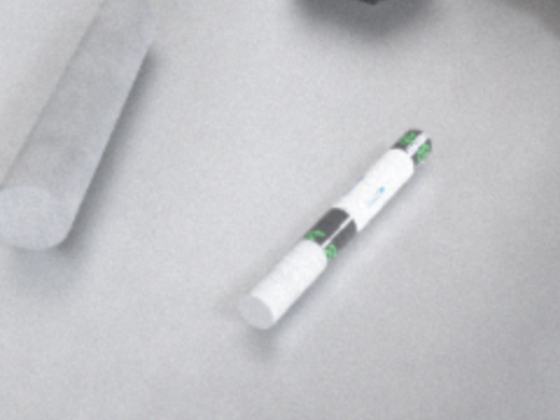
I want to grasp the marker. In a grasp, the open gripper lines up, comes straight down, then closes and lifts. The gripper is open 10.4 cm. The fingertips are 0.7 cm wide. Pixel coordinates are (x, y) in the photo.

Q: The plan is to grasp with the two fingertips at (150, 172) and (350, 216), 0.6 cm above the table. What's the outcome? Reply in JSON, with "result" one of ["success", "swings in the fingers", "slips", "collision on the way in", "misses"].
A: {"result": "collision on the way in"}
